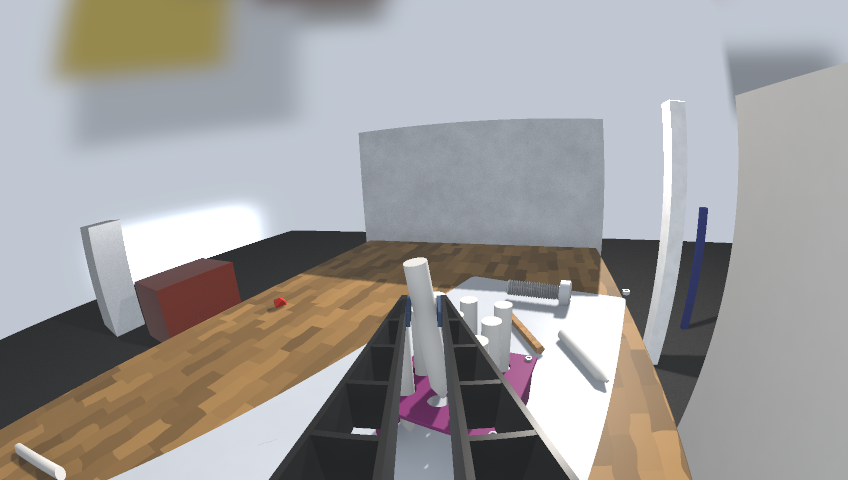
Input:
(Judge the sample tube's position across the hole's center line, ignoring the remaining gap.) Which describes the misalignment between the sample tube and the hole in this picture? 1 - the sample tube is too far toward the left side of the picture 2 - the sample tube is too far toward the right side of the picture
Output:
2
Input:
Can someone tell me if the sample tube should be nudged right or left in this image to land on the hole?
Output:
It should be nudged left.
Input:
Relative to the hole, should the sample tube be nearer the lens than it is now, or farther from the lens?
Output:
Farther
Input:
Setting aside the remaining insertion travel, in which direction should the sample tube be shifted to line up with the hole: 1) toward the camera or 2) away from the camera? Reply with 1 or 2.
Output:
2
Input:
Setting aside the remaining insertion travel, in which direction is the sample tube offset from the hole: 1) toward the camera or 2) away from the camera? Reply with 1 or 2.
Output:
1
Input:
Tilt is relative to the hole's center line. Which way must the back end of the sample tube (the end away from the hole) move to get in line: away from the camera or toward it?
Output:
Away from the camera
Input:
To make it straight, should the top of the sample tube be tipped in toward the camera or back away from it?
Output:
It should be tipped 3 degrees back away from the camera.
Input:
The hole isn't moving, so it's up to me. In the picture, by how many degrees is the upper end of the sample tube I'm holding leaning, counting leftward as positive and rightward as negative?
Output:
7°
